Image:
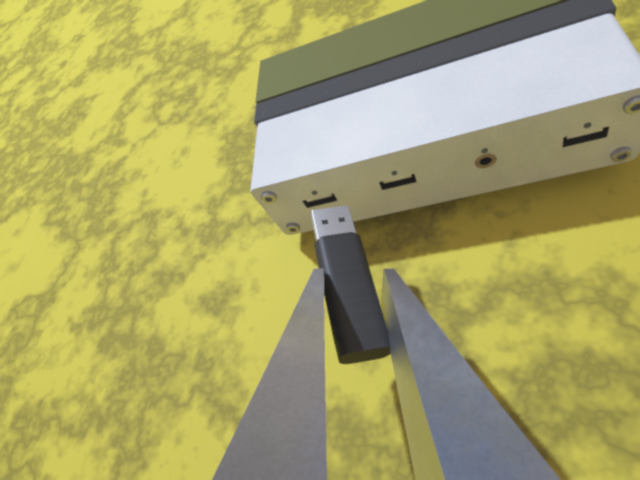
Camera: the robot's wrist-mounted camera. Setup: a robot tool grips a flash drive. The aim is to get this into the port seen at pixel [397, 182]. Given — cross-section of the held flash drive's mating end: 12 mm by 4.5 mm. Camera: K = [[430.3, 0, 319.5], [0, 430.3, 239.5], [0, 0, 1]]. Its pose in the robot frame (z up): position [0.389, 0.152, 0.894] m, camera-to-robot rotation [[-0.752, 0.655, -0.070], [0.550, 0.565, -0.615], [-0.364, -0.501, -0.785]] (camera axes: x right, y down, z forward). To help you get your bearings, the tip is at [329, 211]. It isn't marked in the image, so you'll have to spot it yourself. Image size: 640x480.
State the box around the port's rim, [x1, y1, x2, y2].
[378, 173, 417, 190]
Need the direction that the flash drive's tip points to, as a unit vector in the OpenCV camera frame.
[-0.17, -0.79, 0.59]
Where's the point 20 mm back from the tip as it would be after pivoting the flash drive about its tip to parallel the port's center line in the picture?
[330, 266]
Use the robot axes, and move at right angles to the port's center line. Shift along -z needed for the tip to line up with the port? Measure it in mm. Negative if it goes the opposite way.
10.8
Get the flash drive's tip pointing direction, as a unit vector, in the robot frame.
[-0.43, -0.90, -0.01]
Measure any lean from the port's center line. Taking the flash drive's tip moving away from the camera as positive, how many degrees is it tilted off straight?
3°
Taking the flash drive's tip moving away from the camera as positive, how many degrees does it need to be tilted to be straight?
-3°
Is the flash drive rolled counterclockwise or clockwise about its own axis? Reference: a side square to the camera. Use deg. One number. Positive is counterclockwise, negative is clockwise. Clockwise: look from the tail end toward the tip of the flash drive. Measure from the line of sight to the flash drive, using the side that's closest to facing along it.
-10
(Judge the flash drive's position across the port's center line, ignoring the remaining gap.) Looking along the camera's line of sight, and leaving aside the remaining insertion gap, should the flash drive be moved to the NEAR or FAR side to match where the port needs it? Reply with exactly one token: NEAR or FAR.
FAR
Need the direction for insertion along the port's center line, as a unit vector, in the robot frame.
[-0.59, -0.81, 0.00]
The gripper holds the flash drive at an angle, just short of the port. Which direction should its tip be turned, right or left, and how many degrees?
Right, 10 degrees
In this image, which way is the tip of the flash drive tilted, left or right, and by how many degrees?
Left, 10 degrees
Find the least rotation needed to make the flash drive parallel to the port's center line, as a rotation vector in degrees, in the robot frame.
[0, 0, -11]
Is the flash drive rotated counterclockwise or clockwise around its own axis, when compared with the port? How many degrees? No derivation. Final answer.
21° clockwise
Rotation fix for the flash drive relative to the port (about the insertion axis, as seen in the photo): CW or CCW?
CCW
